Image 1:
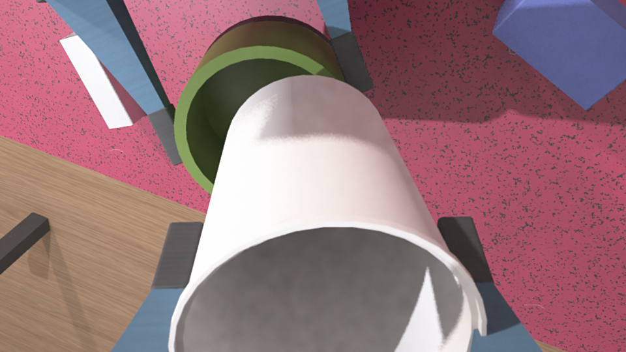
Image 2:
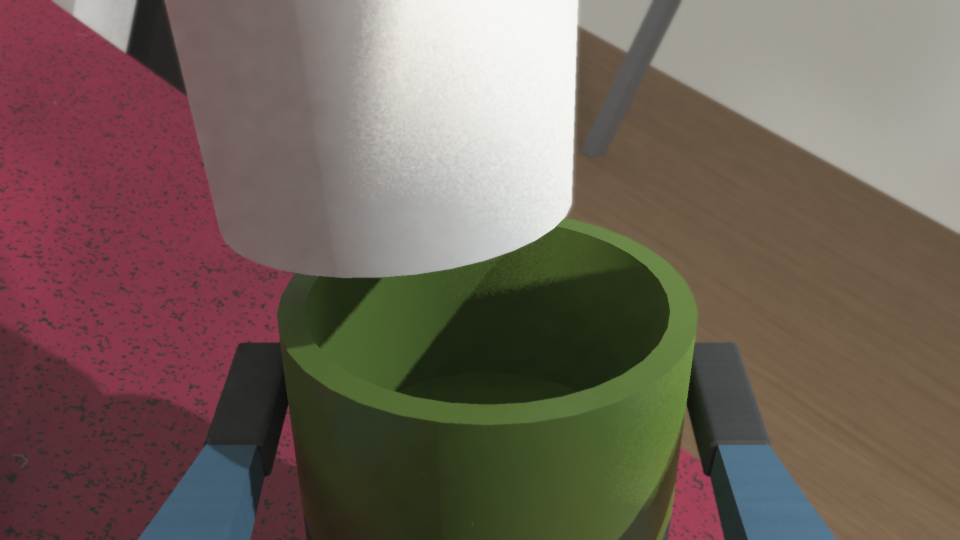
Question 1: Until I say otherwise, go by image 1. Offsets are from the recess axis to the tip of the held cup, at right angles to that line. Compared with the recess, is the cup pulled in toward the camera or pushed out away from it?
Pulled in

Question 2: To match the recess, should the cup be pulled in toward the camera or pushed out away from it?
Pushed out

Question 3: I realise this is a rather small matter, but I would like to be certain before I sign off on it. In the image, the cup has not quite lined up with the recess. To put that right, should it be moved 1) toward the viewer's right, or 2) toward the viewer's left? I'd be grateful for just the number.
2

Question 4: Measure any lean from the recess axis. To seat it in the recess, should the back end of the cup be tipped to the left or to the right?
left
